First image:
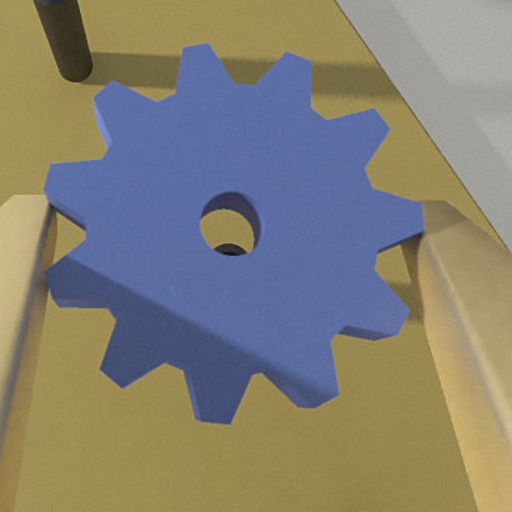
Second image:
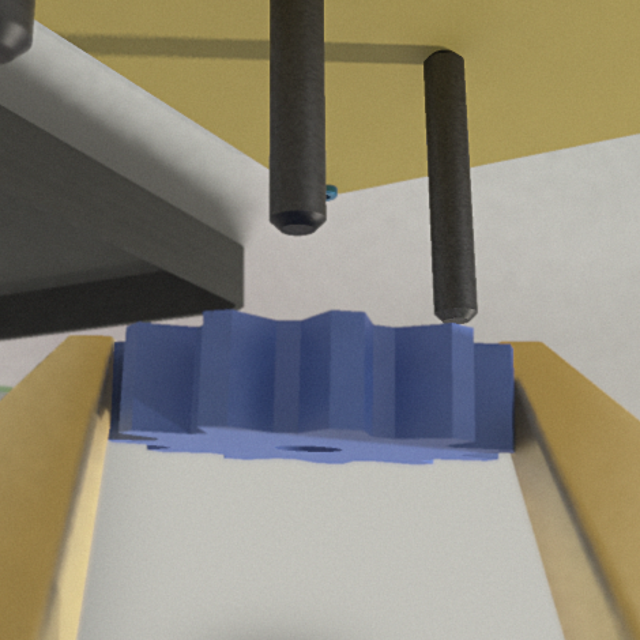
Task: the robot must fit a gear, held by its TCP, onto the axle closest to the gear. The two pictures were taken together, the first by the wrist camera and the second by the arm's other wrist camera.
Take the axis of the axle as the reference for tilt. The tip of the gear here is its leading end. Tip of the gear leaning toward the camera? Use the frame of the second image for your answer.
Yes
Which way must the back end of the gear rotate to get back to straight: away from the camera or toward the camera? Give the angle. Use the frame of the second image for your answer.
Toward the camera, 3°
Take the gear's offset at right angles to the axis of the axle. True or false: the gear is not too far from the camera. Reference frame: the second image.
False
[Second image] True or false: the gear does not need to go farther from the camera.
True
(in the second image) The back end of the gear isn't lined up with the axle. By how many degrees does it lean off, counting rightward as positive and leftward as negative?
-2°
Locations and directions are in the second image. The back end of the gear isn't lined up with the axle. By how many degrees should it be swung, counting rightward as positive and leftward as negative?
+2°
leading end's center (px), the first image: (224, 238)
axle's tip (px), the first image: (229, 266)
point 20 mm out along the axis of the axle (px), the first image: (239, 253)
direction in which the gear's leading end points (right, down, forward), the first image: [-0.03, 0.27, 0.96]
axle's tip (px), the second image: (297, 230)
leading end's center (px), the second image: (310, 350)
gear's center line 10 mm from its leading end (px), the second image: (308, 432)
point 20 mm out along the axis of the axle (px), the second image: (298, 389)
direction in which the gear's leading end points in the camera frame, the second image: [0.04, -0.97, 0.25]
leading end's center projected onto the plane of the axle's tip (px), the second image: (309, 236)
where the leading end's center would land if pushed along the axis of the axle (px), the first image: (218, 249)
